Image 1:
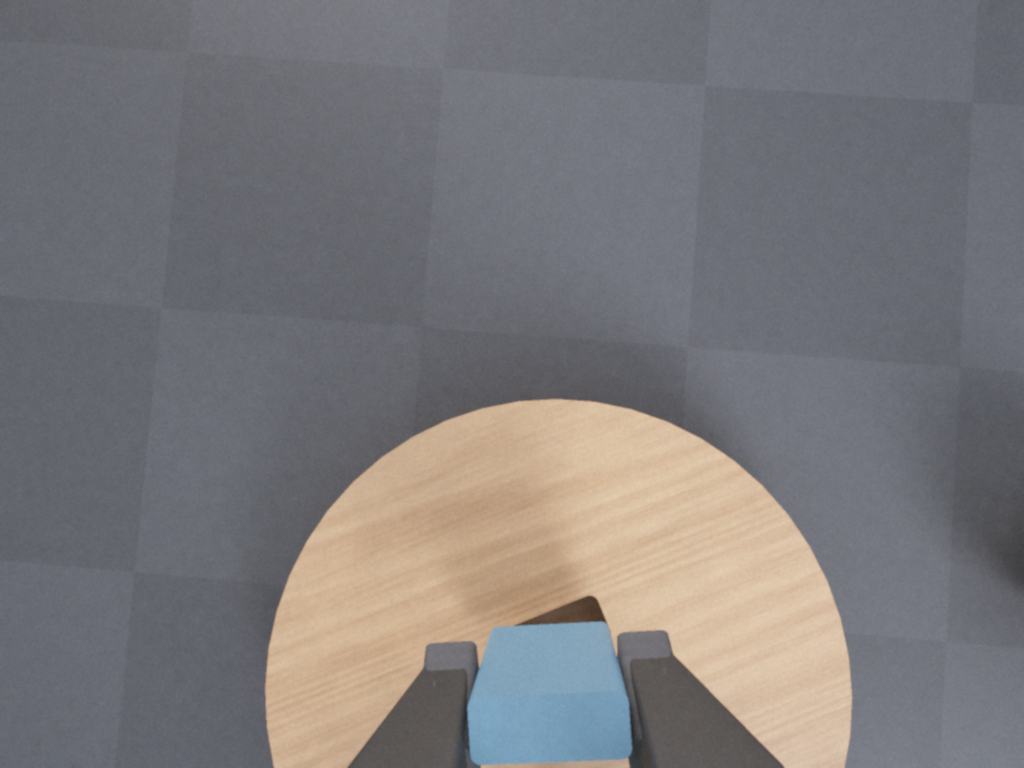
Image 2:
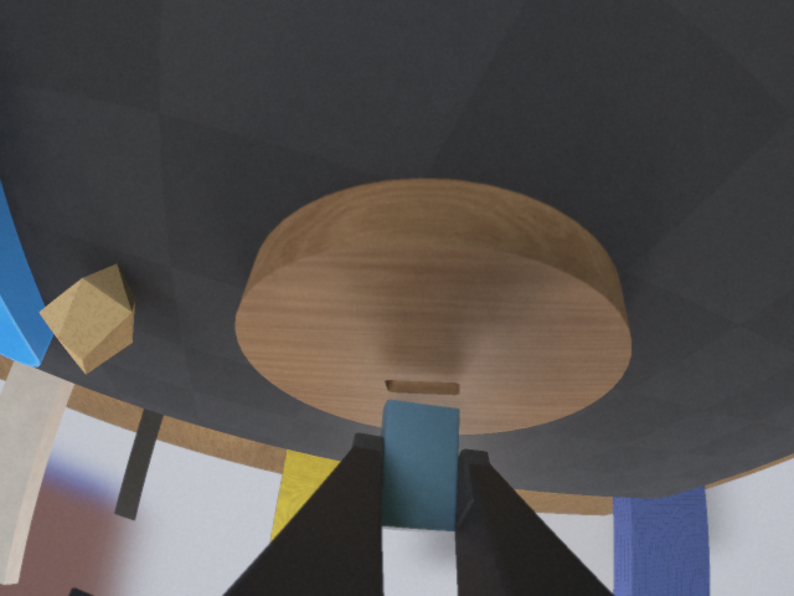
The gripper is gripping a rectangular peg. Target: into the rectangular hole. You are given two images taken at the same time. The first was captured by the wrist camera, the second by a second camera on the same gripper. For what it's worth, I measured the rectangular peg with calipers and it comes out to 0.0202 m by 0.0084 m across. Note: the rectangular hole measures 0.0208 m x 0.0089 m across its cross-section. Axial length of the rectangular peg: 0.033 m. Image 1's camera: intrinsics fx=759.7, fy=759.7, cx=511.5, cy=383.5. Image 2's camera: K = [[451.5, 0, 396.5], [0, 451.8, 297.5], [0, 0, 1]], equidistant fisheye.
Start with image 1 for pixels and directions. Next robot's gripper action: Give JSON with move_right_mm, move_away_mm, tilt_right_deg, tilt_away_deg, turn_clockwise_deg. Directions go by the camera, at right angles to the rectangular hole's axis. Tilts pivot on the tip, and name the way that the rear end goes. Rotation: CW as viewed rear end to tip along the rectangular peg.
{"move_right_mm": 0.1, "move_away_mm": -0.1, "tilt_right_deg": 2, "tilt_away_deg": 0, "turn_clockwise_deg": -19}
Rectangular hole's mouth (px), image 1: [550, 638]
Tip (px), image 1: [550, 649]
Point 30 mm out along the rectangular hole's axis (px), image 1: [555, 699]
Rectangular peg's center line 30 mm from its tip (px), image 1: [549, 718]
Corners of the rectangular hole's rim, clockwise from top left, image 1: [486, 636], [594, 592], [614, 640], [505, 684]
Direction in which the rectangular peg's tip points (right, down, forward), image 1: [0.06, 0.05, 1.00]
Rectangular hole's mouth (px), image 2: [422, 387]
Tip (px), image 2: [421, 409]
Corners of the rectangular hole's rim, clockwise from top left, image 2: [383, 379], [459, 382], [459, 395], [388, 392]
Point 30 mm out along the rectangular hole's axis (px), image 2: [412, 493]
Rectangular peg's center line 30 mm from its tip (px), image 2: [414, 517]
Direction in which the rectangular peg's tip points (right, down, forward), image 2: [0.08, -0.83, 0.56]
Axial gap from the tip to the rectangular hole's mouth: 0.006 m
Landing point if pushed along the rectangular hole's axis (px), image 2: [423, 387]
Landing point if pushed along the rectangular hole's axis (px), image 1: [549, 638]
